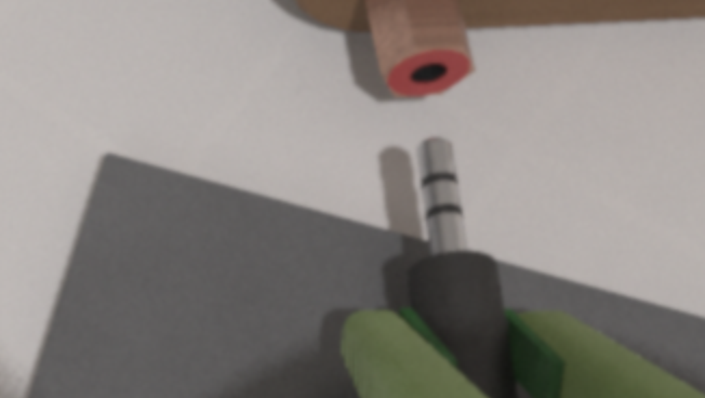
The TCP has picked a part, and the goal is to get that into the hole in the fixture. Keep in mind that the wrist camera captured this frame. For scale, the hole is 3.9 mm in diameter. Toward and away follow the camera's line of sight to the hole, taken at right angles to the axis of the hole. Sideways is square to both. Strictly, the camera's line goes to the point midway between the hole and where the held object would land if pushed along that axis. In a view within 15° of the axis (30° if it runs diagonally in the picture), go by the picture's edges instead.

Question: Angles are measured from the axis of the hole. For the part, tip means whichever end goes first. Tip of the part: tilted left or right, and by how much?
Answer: Right by 4°

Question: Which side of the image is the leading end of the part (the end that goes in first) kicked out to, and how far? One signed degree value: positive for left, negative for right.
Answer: -4°

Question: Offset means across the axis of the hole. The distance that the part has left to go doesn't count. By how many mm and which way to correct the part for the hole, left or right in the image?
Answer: 1.1 mm right

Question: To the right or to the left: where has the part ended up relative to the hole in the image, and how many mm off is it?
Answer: To the left, 1.1 mm

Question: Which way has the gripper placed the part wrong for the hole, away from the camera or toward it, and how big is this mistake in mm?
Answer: Toward the camera, 3.7 mm.
